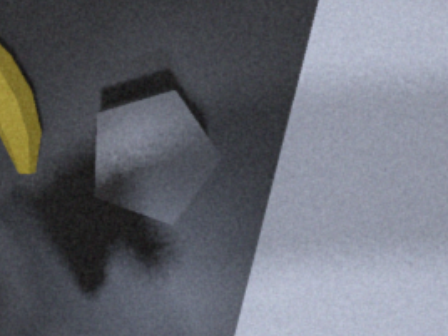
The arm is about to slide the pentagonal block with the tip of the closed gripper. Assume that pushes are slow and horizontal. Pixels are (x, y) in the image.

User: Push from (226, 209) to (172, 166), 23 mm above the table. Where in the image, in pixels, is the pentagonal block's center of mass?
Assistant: (150, 149)

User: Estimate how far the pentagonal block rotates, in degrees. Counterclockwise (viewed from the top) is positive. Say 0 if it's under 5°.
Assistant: 0
